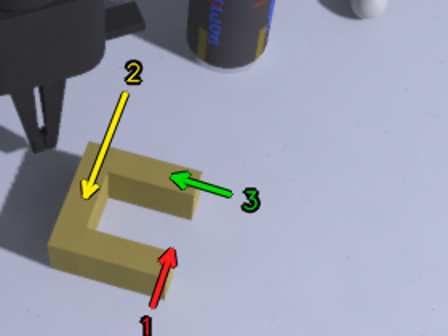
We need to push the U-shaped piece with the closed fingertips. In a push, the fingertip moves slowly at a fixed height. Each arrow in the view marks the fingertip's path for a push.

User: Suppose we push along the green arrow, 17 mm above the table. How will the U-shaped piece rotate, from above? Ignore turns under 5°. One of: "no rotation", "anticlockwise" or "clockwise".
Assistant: anticlockwise
